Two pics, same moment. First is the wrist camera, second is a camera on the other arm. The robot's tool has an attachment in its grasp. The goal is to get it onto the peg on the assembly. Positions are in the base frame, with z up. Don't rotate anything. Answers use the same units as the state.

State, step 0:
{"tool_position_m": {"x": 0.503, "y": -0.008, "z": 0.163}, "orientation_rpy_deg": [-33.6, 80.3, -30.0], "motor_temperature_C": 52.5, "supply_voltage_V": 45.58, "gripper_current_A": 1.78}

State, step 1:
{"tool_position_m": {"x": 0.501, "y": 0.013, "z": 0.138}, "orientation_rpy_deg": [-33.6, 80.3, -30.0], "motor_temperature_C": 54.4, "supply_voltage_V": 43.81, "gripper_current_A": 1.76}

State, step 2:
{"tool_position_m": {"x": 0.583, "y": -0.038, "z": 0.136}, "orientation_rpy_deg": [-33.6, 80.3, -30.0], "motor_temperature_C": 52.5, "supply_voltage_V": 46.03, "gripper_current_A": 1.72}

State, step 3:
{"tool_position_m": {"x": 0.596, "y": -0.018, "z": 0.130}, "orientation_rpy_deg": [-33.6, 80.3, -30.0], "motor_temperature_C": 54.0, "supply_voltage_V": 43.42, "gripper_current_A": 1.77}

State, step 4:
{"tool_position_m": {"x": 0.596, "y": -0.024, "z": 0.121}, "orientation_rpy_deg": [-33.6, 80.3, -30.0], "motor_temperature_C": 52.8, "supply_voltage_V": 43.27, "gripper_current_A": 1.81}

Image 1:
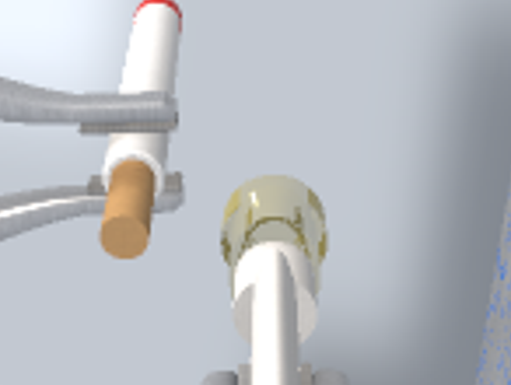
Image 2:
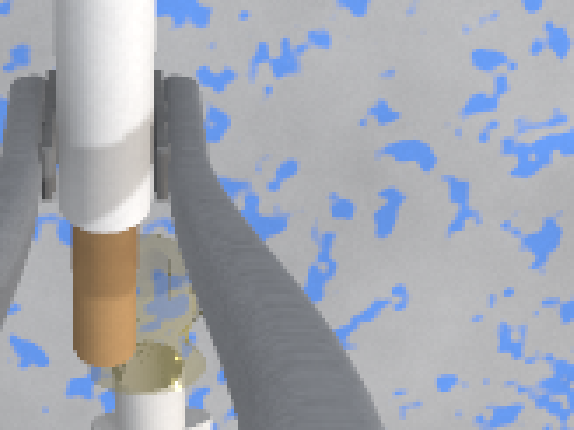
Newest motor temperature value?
52.8 C

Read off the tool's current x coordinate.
0.596 m
